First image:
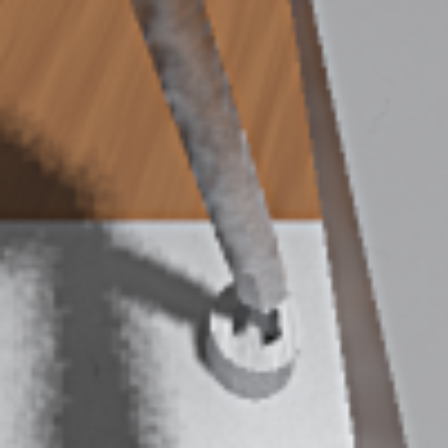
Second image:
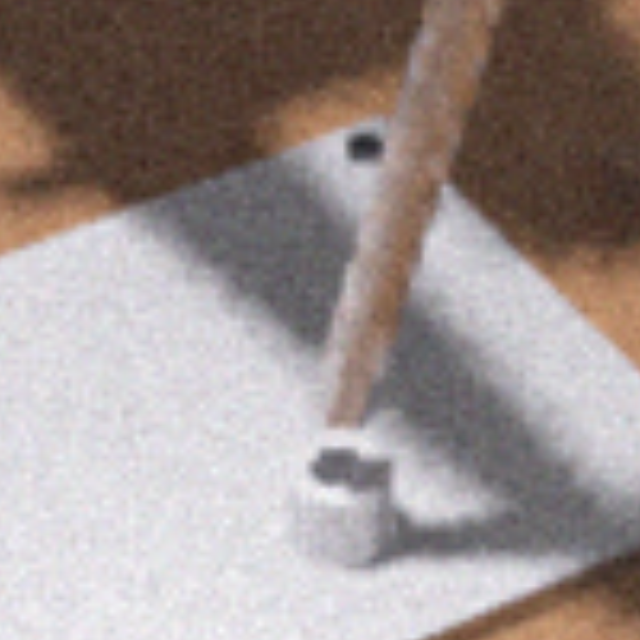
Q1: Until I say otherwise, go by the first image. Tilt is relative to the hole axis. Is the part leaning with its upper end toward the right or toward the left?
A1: Its upper end is leaning toward the left.
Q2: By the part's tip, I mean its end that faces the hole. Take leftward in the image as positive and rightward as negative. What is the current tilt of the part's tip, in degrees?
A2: -15.2°
